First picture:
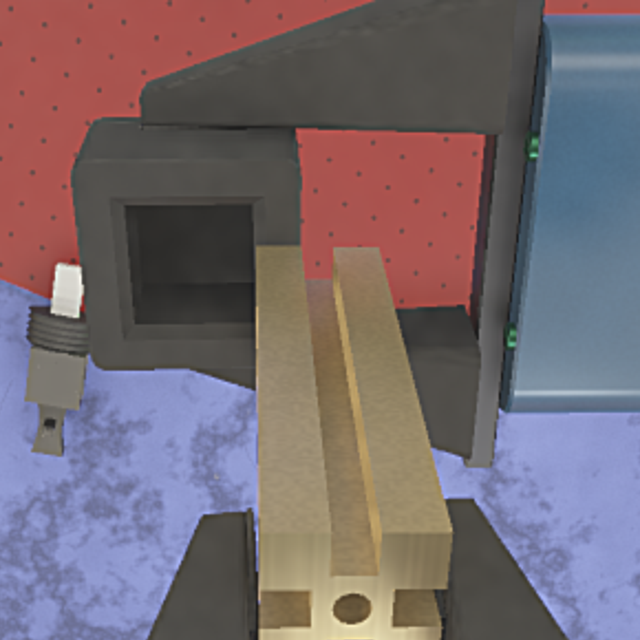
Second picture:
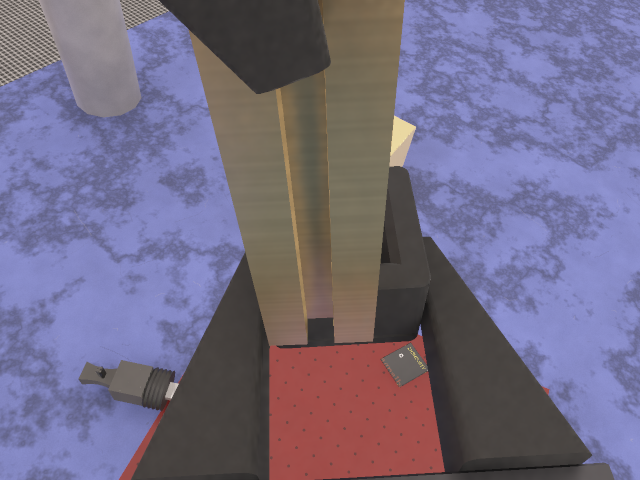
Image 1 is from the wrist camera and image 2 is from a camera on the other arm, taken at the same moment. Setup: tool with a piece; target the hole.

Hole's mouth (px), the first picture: (191, 270)
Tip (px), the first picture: (315, 304)
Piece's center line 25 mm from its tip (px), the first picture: (323, 371)
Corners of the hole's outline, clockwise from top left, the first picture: (122, 209), (252, 208), (255, 328), (133, 329)
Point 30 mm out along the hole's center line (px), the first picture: (182, 350)
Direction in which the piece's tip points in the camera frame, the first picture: [-0.04, -0.56, 0.82]
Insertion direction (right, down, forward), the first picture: [-0.04, -0.56, 0.82]
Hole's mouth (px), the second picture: (340, 223)
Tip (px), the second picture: (319, 299)
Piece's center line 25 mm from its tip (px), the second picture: (313, 220)
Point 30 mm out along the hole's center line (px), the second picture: (339, 120)
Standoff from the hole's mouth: 1.1 mm
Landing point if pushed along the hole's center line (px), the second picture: (319, 301)
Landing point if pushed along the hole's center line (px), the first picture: (315, 301)

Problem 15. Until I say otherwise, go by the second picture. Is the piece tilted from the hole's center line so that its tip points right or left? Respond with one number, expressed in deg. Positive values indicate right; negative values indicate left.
0.0

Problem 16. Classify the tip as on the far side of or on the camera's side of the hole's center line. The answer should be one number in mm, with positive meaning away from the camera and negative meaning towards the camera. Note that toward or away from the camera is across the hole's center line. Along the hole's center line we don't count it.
-20.6

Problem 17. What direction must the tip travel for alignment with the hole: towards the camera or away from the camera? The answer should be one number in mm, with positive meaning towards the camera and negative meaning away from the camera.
-20.6

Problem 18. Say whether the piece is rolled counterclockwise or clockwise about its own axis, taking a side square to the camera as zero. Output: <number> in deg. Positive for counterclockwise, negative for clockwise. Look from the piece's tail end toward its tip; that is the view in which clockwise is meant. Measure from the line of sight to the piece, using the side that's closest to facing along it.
-2.1

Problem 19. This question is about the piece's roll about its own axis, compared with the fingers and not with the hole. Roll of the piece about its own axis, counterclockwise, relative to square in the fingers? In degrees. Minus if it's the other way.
-4.1

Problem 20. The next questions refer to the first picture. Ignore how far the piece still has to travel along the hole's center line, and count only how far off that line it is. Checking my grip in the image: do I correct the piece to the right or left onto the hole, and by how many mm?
Left, 20.5 mm

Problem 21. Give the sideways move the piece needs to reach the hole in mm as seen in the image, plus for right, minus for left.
-20.5 mm
